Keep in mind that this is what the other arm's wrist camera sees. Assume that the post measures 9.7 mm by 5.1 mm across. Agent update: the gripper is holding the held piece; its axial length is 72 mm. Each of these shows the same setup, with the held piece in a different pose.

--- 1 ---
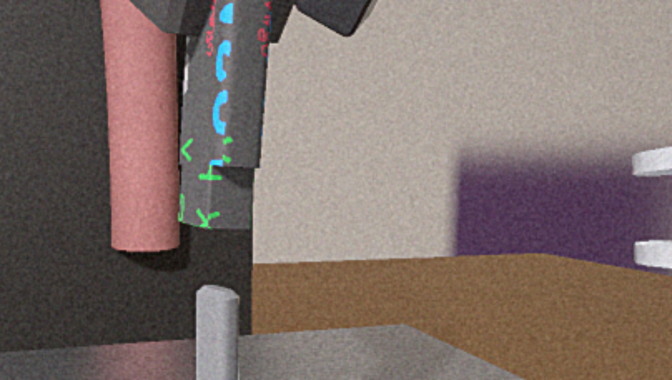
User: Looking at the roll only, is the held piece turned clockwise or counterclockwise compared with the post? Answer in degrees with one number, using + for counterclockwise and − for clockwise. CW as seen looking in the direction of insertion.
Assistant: -12

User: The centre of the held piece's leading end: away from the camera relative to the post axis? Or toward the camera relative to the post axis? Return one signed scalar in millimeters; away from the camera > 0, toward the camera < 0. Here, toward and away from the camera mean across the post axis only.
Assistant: 1.1

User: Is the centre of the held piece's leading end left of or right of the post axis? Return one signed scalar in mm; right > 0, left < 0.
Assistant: -0.9
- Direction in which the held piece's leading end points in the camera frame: [-0.07, 0.99, 0.10]

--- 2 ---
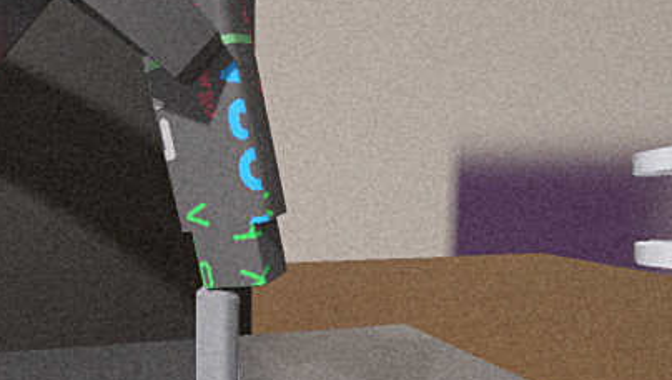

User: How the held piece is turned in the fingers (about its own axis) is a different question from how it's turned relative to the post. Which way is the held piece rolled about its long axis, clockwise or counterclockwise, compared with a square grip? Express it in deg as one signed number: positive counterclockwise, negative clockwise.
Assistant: -27

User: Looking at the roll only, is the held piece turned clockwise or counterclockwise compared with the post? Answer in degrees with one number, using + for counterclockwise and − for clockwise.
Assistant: 19

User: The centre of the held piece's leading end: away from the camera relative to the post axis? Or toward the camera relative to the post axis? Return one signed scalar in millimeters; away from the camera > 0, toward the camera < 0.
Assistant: -1.5

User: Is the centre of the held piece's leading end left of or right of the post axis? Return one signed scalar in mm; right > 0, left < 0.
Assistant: 5.6
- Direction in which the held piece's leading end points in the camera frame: [0.21, 0.97, 0.13]

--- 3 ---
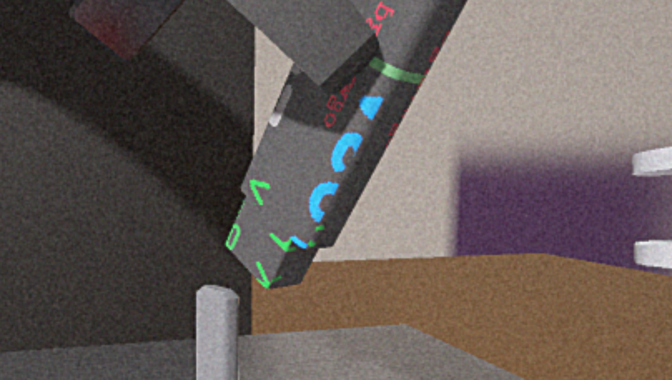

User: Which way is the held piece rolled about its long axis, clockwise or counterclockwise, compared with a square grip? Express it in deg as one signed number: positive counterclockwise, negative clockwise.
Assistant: -26

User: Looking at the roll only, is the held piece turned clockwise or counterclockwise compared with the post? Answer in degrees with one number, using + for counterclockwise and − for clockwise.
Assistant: 2

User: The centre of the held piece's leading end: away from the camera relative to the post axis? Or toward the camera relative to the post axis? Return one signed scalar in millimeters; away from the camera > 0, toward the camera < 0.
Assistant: -0.5

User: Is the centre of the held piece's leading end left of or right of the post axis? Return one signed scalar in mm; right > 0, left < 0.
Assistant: 8.7
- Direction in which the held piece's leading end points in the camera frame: [-0.34, 0.81, 0.48]

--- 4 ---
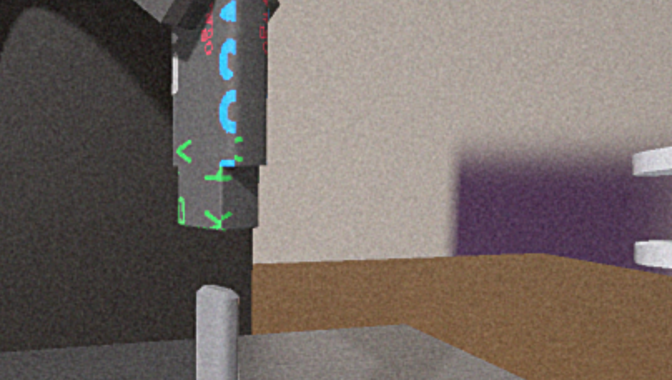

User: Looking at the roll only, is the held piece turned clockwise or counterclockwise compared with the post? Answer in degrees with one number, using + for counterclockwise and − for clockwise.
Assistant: 0

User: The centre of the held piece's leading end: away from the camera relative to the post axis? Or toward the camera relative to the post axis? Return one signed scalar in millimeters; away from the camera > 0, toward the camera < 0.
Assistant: 0.0

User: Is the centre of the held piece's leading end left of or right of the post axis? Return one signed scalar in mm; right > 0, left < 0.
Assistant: 0.0
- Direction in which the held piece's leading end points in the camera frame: [0.00, 0.99, 0.11]

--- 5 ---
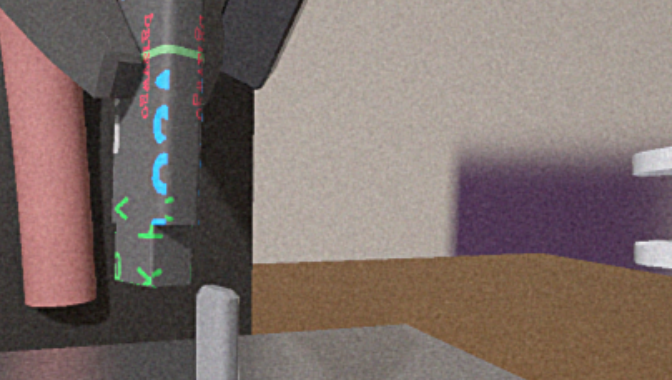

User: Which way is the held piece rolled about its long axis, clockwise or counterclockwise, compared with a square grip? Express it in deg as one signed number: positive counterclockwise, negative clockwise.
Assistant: 9

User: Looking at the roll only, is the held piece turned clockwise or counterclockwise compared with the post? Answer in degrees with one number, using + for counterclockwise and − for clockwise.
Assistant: 1

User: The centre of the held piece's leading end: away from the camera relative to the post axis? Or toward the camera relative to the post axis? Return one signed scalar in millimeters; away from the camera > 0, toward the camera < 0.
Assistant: 1.8

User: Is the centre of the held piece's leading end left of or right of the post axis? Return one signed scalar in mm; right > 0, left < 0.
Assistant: -12.9
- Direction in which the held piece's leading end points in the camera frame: [-0.03, 1.00, 0.02]

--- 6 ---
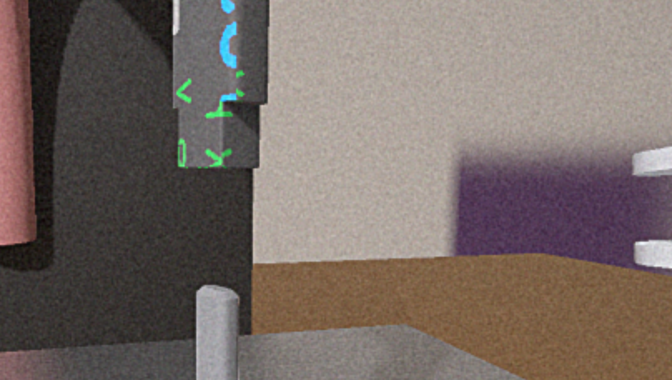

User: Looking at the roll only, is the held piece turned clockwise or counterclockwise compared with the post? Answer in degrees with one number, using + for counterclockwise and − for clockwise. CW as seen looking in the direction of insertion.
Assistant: 0

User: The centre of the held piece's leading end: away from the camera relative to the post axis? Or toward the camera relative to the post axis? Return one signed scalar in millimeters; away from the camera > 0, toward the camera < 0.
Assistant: 0.0

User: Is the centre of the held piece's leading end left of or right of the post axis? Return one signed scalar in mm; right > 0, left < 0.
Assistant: 0.0
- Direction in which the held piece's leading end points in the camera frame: [-0.01, 0.99, 0.10]

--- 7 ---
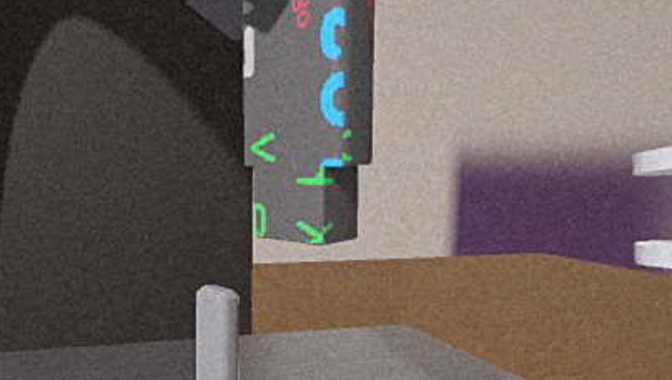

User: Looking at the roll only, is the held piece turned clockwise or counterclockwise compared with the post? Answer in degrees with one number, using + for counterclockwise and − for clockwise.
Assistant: 5

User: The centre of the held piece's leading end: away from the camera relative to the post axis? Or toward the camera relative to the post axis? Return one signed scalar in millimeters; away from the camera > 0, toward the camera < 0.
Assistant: -18.1

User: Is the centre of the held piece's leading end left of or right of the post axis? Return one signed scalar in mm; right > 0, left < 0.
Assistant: 15.3
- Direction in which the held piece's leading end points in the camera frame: [0.02, 0.99, 0.14]

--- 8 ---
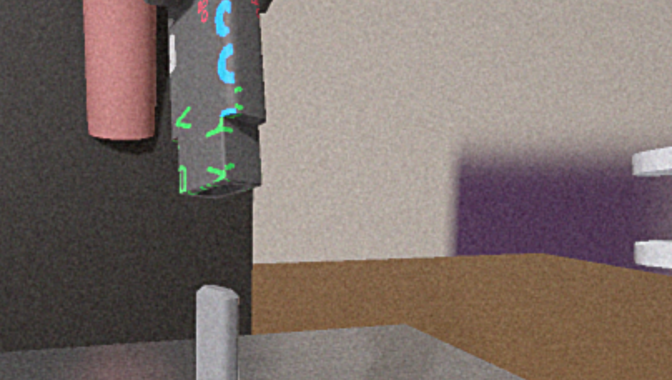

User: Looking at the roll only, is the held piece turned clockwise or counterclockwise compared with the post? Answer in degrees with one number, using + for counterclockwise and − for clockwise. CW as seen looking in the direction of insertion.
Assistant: 2

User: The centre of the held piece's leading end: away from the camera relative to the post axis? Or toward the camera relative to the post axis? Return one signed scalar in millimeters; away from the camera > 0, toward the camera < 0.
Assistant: -1.5

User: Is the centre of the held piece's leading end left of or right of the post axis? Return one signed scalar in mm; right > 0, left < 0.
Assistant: 0.4
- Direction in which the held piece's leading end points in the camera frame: [0.05, 0.99, -0.14]
